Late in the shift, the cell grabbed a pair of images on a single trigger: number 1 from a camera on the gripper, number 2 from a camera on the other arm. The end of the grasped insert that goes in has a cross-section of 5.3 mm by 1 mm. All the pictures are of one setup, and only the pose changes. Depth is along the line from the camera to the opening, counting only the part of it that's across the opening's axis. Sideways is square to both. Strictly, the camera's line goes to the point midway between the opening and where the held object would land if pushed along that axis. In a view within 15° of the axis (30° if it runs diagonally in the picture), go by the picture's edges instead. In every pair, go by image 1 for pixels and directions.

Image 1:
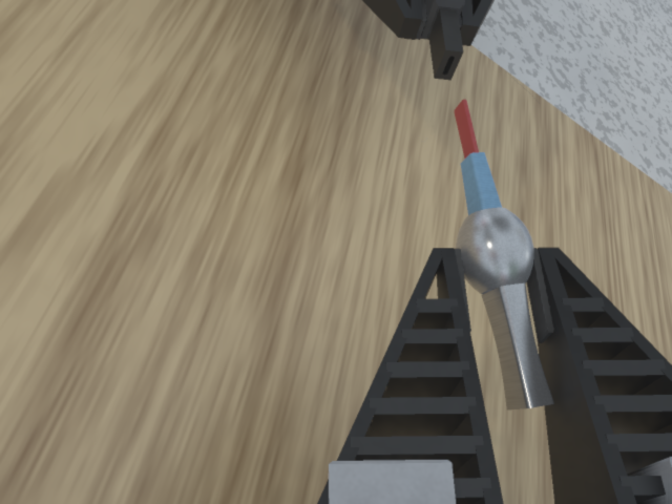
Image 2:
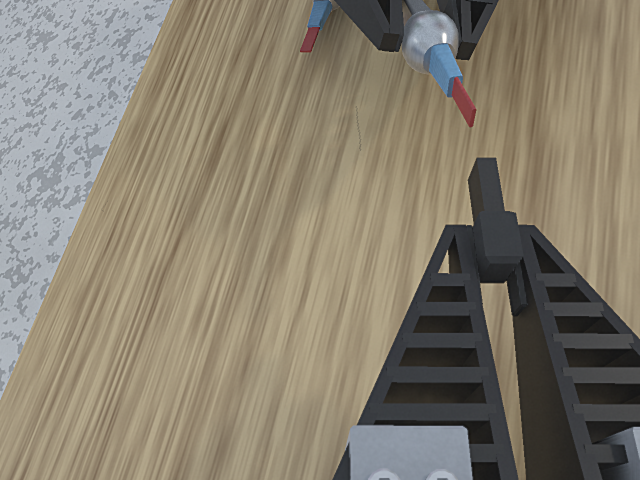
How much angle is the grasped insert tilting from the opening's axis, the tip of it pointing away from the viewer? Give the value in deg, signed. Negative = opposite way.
-16

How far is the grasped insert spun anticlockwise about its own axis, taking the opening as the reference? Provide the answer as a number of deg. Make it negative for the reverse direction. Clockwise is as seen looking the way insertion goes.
-1

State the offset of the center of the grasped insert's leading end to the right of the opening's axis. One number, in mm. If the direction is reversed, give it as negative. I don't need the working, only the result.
1.2
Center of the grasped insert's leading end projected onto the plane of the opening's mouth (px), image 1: (453, 61)

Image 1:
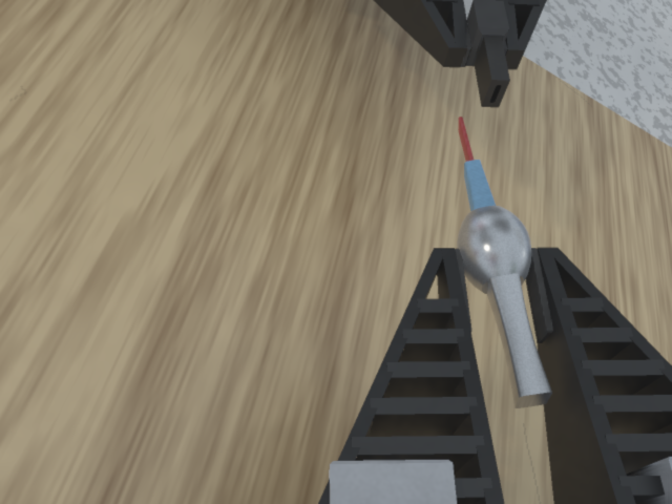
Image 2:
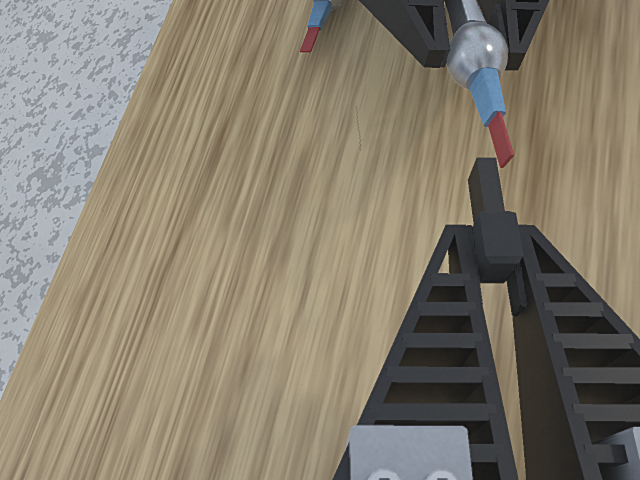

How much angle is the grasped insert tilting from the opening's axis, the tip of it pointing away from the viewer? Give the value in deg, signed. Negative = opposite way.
-2

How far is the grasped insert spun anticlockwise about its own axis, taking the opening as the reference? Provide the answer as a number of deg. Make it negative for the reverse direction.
13

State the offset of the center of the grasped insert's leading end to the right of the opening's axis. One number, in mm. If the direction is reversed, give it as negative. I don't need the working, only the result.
-8.3
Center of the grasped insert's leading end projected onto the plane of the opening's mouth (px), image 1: (457, 106)

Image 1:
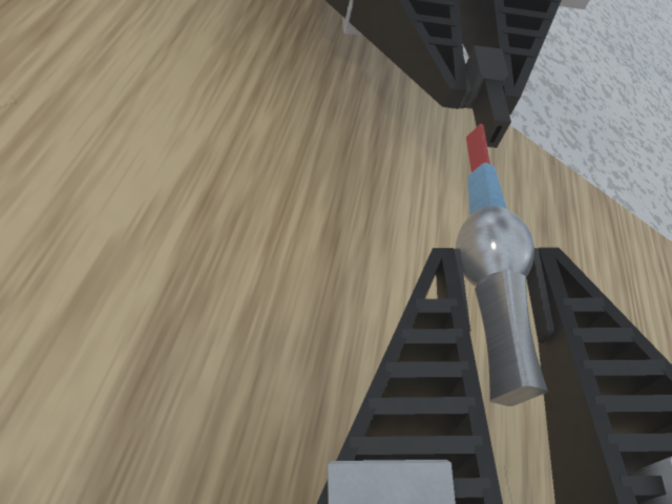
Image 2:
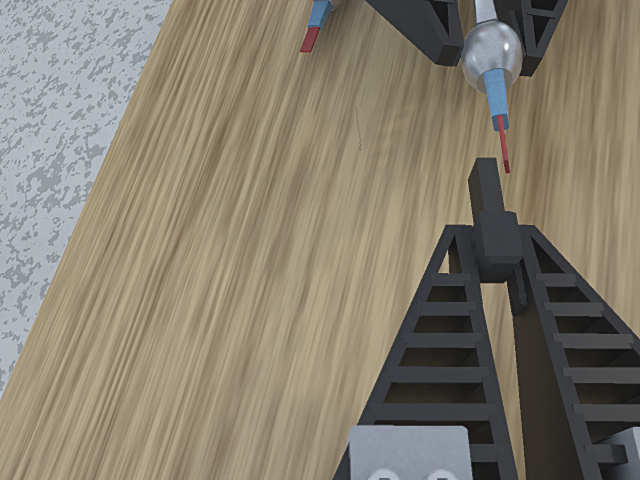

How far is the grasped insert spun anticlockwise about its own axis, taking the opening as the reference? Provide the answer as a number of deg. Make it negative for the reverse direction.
-21

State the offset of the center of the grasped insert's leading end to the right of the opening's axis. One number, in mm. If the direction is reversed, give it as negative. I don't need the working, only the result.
-4.3
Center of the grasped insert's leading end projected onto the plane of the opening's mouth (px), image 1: (474, 130)

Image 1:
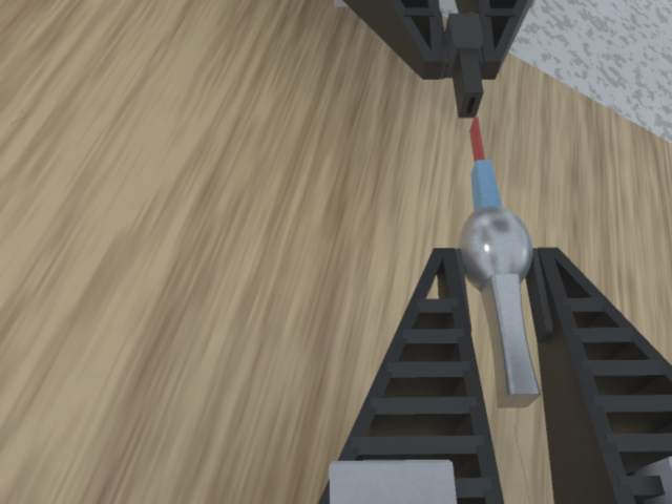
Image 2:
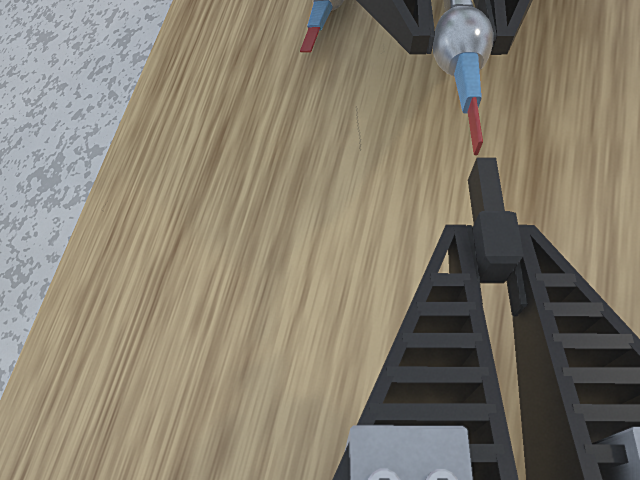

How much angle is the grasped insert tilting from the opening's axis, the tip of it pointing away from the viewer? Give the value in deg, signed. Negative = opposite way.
0

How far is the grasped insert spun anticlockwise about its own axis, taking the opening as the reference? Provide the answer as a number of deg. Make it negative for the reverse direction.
0

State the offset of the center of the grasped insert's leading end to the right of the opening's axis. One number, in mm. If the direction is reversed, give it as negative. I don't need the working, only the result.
0.0
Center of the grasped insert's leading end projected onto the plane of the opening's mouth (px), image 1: (470, 105)

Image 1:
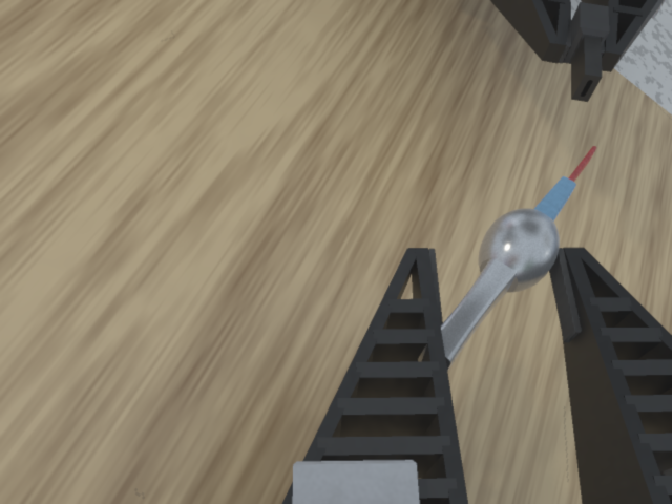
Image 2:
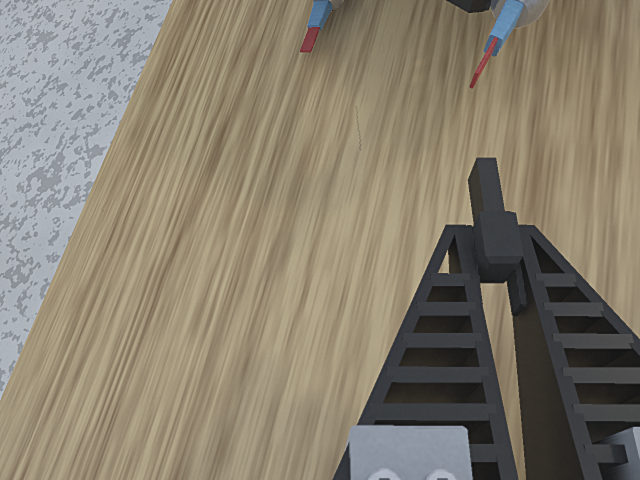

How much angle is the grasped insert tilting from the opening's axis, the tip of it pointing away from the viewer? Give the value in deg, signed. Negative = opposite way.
13

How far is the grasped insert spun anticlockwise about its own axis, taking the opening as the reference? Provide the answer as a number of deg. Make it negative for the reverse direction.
2

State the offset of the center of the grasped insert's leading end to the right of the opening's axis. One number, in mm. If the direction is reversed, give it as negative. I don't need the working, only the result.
0.6
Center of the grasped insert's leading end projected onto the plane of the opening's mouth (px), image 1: (589, 80)

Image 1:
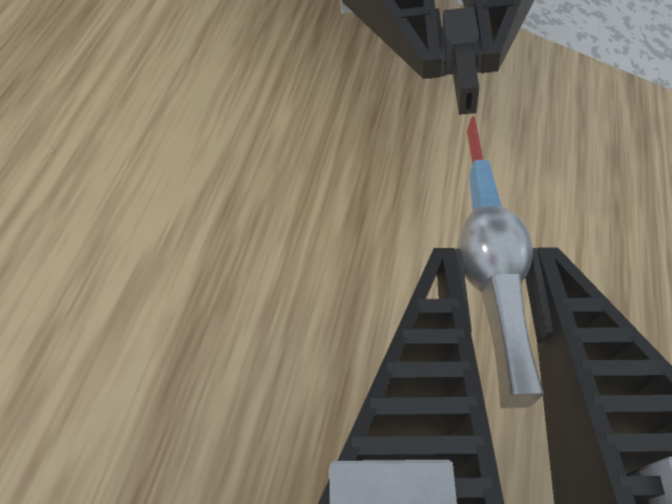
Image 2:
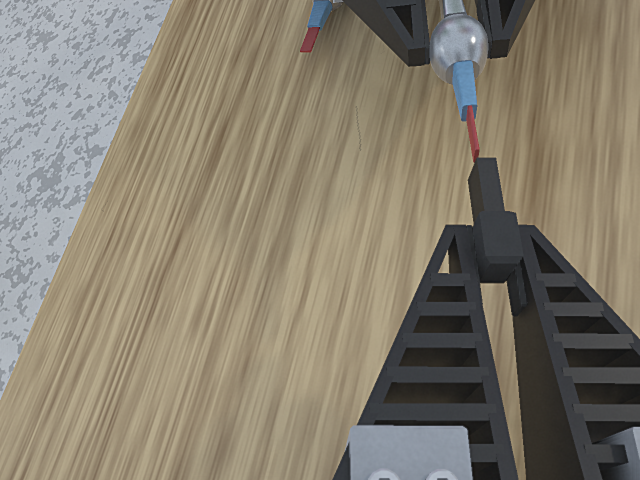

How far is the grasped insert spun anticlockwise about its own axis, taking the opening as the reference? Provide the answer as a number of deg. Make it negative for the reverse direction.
-8

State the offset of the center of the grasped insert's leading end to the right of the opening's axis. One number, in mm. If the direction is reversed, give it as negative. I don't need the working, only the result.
-0.3
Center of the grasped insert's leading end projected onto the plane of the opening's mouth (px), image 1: (468, 107)
